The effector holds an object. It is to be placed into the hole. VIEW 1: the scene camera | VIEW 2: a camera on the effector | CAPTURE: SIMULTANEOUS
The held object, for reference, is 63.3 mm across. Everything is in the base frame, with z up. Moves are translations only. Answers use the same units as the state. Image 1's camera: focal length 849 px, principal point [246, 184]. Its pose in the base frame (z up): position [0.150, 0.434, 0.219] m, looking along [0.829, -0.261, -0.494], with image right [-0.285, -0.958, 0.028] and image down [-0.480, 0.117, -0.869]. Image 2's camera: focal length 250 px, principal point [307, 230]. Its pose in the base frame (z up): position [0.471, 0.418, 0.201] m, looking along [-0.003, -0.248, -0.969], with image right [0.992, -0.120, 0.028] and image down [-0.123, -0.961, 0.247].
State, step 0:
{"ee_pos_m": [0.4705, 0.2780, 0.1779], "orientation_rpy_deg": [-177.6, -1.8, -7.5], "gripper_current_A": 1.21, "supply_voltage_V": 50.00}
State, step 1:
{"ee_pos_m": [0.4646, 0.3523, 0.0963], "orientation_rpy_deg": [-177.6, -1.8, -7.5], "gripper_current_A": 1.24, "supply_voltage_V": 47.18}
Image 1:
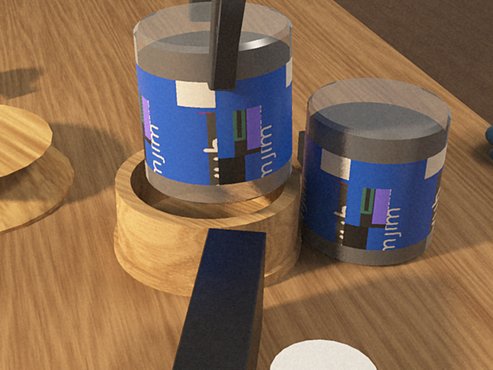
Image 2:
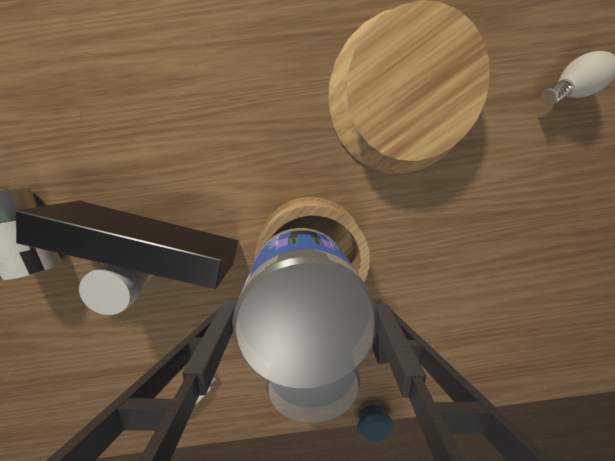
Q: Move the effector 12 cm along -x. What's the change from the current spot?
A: [-0.1200, 0.0000, 0.0000]

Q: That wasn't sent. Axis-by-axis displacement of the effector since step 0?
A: [-0.0059, 0.0743, -0.0816]
